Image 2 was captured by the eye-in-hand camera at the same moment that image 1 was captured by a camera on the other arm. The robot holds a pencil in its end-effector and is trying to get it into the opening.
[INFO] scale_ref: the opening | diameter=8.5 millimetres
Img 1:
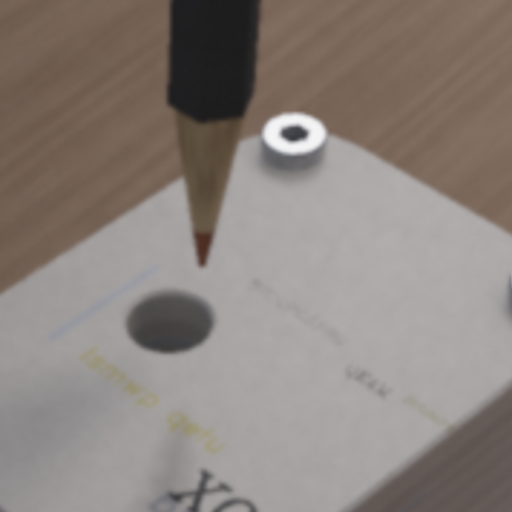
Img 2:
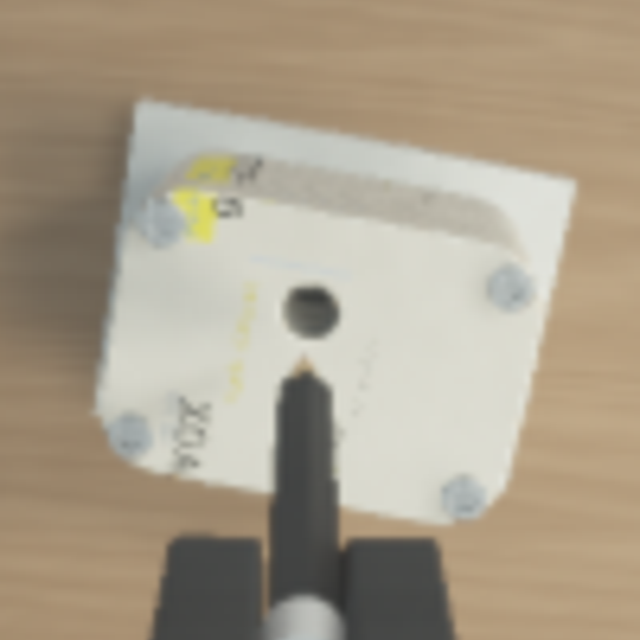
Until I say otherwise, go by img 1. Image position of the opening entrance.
x=169, y=321

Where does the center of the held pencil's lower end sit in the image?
x=201, y=264

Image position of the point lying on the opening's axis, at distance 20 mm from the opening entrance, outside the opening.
x=168, y=152

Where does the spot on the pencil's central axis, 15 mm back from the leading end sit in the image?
x=209, y=127

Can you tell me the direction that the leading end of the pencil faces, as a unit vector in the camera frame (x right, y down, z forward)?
[0.00, 0.67, 0.75]

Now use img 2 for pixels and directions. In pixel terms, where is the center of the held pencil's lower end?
x=304, y=357

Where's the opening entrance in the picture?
x=309, y=312

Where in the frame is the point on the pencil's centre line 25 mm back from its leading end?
x=304, y=415

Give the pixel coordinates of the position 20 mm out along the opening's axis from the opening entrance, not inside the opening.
x=302, y=351

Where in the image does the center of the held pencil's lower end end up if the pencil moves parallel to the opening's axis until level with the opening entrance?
x=307, y=339

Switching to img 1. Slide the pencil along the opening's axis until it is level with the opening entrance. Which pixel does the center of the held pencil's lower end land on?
x=201, y=338

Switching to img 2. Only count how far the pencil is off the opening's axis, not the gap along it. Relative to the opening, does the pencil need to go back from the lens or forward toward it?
Forward toward the lens, 4 mm.

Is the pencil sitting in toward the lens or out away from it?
out

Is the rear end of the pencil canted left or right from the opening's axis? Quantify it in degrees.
3° right

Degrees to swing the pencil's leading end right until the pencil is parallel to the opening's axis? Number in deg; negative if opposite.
3
